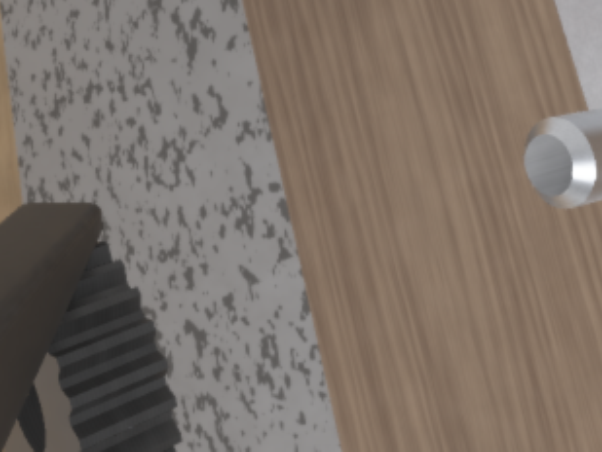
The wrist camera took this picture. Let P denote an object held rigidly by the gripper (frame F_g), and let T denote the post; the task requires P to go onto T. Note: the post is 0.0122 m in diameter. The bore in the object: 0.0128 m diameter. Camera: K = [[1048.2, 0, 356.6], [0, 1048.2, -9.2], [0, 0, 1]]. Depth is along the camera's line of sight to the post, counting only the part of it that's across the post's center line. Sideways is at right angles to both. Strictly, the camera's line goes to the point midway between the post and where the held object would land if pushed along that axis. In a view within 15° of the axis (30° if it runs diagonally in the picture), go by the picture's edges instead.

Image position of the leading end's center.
(114, 365)
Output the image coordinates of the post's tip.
(548, 165)
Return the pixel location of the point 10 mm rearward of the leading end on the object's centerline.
(38, 396)
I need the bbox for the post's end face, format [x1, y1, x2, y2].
[524, 134, 573, 196]
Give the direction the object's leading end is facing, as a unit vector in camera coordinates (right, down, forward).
[0.79, -0.17, 0.58]
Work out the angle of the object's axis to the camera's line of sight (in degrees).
72°
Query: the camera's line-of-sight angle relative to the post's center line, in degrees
42°
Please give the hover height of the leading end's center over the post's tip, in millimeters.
47.2 mm
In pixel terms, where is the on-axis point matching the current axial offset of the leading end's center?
(251, 233)
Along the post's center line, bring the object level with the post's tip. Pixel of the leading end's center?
(390, 283)
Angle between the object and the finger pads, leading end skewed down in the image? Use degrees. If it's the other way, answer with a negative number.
0
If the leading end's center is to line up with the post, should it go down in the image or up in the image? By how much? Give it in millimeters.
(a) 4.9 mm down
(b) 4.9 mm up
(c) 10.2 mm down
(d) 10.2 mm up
d
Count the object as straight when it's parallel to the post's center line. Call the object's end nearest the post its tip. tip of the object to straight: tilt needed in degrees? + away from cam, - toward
+6°
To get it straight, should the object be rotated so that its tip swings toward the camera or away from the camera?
Away from the camera
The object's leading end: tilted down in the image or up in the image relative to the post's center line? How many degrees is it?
up, 6°
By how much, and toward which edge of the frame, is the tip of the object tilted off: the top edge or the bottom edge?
6° toward the top edge
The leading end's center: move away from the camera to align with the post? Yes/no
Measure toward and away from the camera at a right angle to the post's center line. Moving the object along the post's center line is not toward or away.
no
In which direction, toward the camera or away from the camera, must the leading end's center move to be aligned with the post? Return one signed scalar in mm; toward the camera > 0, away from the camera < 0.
38.6
